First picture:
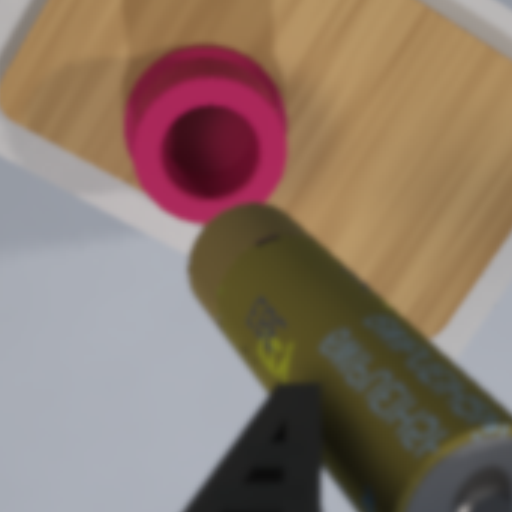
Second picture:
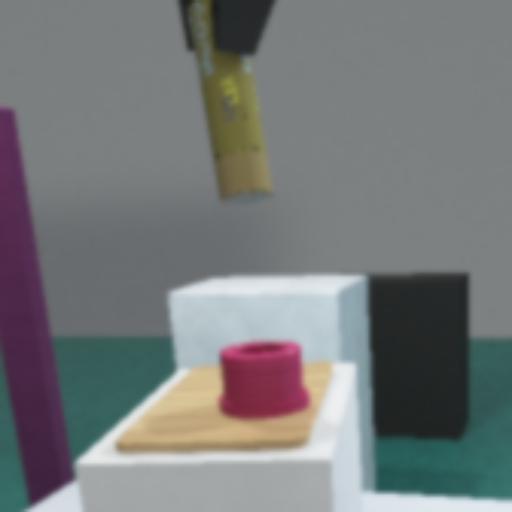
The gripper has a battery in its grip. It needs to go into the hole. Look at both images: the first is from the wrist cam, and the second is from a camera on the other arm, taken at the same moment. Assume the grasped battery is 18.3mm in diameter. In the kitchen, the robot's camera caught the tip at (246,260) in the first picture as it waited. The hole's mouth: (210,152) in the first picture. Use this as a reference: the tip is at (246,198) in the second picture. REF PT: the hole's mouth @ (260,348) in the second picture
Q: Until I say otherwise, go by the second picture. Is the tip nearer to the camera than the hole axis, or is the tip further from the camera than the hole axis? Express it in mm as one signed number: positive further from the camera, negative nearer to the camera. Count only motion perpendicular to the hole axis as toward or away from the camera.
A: +2.6
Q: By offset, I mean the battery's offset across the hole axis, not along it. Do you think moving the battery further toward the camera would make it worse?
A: No
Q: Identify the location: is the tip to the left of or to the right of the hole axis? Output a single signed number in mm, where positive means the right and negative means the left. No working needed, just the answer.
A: -0.3
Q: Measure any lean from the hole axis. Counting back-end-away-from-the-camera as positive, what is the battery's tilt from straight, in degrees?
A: 14 degrees
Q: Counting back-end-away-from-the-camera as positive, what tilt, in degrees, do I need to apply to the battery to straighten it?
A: -14 degrees
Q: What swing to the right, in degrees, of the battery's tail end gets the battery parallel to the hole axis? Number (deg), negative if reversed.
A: +5
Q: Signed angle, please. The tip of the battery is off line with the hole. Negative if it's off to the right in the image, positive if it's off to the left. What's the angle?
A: -5°
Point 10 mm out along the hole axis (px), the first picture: (213,168)
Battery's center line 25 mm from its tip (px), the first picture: (313,333)
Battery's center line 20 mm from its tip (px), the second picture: (236,140)
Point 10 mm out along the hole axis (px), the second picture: (257,320)
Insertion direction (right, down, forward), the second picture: [0.06, 0.95, 0.30]
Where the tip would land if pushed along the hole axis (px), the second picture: (259,346)
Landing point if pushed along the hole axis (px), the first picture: (224,155)
